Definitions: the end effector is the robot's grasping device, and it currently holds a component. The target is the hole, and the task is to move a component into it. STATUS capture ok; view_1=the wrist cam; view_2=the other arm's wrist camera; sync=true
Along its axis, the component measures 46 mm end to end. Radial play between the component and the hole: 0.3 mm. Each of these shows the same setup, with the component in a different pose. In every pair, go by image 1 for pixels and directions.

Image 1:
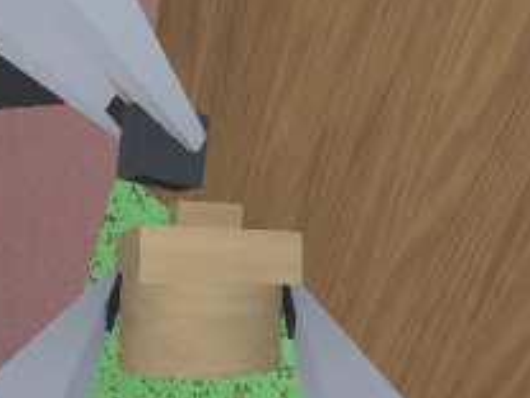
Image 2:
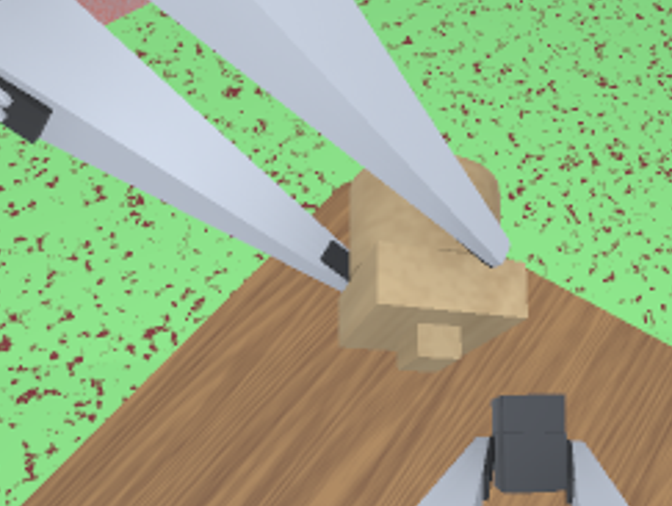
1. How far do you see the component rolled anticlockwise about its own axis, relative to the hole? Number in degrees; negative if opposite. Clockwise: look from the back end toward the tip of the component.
16.9
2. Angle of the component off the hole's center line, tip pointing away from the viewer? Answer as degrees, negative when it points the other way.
-3.2
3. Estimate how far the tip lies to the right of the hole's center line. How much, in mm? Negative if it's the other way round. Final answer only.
14.4
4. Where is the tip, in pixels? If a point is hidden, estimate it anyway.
(204, 204)
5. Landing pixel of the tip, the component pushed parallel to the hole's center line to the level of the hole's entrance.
(207, 174)

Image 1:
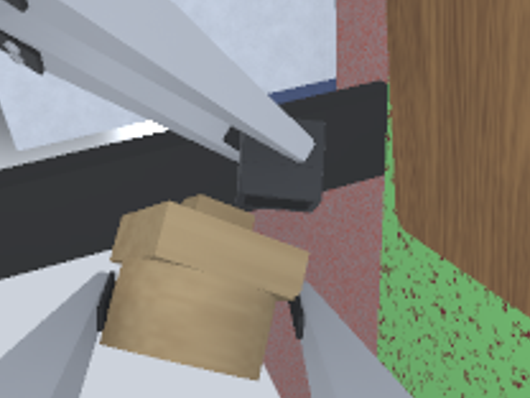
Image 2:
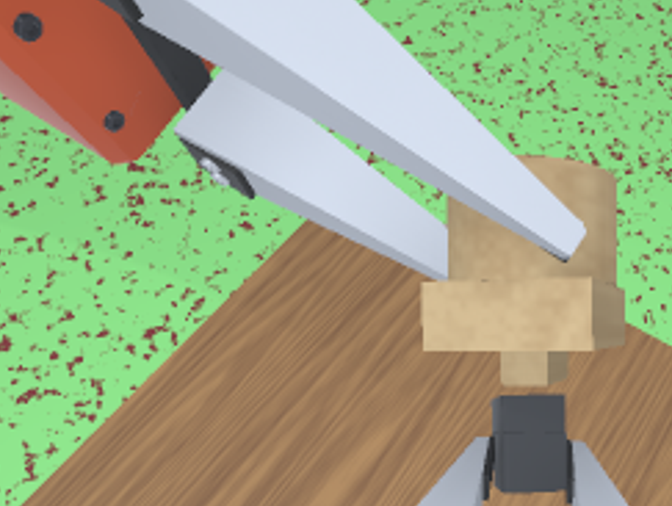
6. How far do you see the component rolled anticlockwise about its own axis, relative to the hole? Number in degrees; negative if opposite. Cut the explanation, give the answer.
-26.5
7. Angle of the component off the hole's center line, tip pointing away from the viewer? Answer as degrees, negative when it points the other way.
1.2
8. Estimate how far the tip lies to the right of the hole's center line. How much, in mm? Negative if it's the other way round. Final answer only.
-17.0
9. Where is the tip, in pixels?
(219, 206)
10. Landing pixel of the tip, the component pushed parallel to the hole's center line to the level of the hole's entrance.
(220, 198)

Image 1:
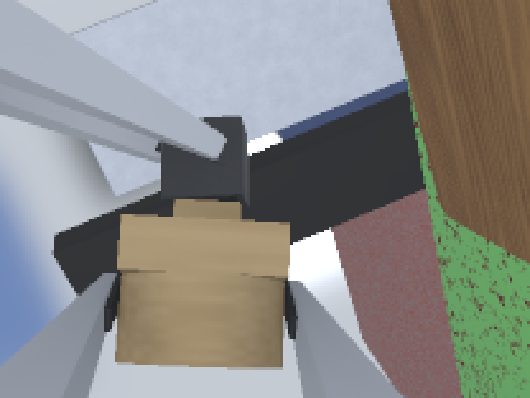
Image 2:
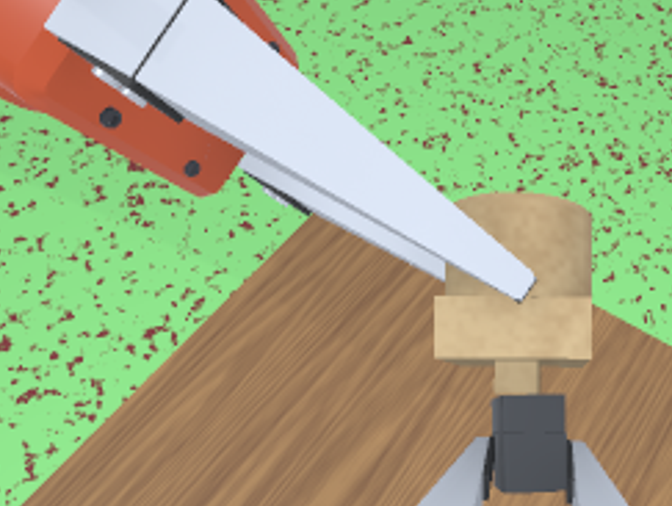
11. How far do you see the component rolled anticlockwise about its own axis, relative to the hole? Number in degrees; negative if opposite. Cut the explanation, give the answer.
-11.8
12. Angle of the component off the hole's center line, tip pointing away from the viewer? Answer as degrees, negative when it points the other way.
-2.1
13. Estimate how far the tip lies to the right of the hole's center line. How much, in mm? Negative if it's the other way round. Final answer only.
0.5
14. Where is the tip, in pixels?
(207, 204)
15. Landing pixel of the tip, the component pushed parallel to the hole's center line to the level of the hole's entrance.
(207, 202)

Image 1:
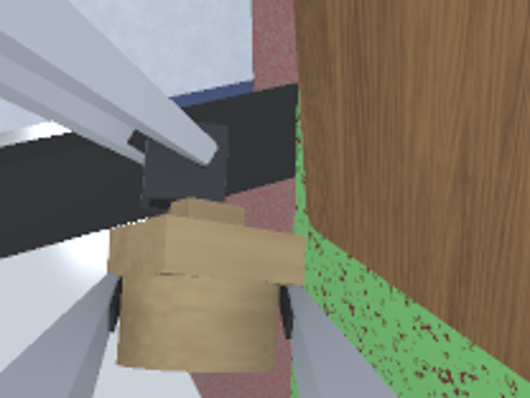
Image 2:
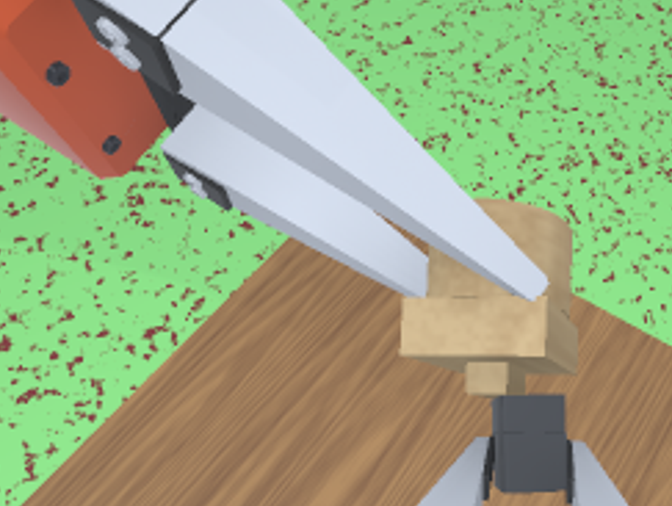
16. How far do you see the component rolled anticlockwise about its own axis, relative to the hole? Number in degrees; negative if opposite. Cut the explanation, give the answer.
-23.4
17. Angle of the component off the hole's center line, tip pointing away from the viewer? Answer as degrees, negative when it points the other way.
-3.9
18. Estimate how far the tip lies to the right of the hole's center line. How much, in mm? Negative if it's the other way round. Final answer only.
7.7
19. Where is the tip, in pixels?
(208, 204)
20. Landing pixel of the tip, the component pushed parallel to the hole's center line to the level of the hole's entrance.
(208, 202)

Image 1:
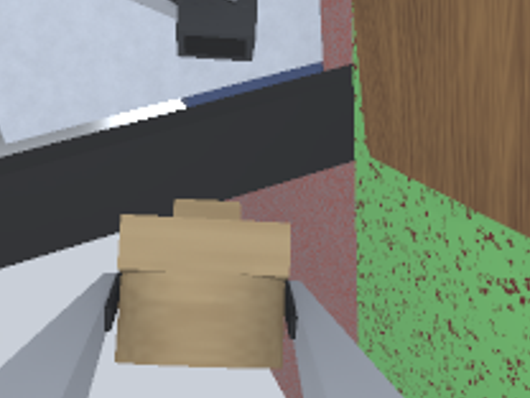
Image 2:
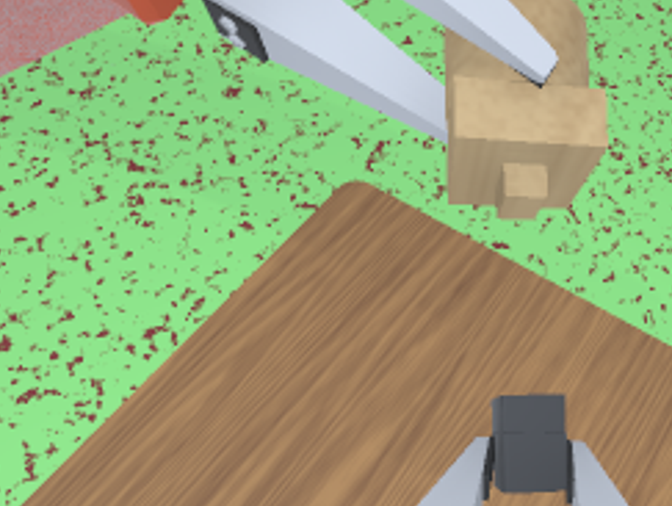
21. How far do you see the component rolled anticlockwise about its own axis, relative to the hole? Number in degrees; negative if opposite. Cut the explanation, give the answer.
0.0
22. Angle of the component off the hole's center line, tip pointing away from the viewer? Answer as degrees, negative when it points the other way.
0.0
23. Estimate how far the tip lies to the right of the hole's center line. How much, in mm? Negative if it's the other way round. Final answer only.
0.0
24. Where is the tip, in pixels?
(207, 204)
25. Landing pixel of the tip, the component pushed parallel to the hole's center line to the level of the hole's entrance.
(215, 46)
